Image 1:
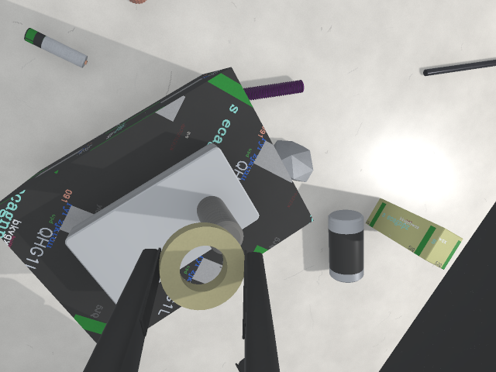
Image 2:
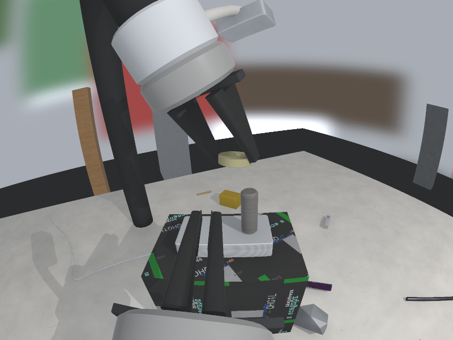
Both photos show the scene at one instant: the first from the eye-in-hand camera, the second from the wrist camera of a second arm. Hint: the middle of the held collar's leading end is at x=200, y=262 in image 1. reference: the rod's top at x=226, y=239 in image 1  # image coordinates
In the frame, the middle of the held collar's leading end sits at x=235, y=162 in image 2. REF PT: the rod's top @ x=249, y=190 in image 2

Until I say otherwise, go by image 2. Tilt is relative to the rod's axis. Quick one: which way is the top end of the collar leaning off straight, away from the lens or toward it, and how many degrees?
Away from the lens, 5°

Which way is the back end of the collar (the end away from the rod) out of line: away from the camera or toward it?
Away from the camera

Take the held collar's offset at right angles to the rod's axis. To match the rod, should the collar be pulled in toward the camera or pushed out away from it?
Pulled in

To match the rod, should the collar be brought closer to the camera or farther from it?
Closer

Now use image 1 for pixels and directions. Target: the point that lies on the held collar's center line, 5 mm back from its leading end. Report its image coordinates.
x=202, y=266

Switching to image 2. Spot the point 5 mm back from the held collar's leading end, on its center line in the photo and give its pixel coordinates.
x=235, y=157

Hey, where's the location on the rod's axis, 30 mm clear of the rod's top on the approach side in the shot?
x=249, y=160

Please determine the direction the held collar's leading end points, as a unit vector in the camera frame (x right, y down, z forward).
[-0.04, 0.95, 0.32]

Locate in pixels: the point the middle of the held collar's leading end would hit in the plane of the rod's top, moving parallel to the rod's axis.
x=236, y=186

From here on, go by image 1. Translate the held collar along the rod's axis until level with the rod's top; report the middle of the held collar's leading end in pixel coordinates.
x=193, y=238
